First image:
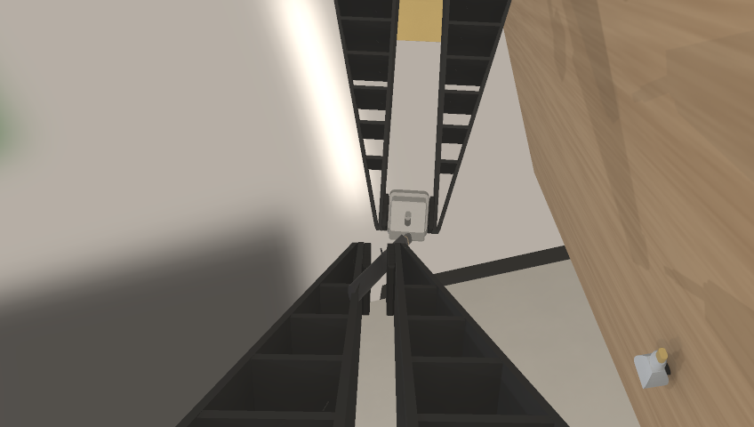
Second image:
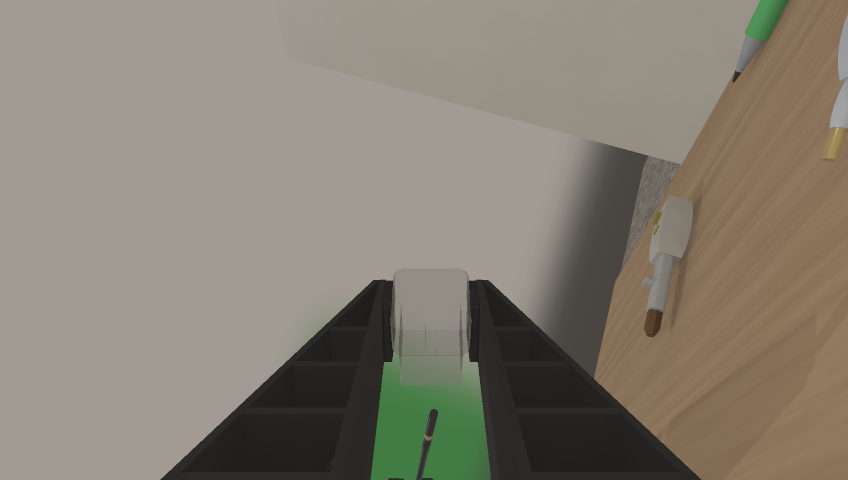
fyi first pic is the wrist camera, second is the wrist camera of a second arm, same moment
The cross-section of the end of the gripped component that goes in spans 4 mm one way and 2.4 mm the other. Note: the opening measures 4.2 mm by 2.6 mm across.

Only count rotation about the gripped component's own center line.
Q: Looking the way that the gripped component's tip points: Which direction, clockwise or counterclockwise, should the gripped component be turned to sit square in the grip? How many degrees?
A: clockwise, 13 degrees
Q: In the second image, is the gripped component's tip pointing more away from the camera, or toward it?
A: toward
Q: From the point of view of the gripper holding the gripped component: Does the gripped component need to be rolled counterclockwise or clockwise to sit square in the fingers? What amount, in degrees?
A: clockwise, 13 degrees
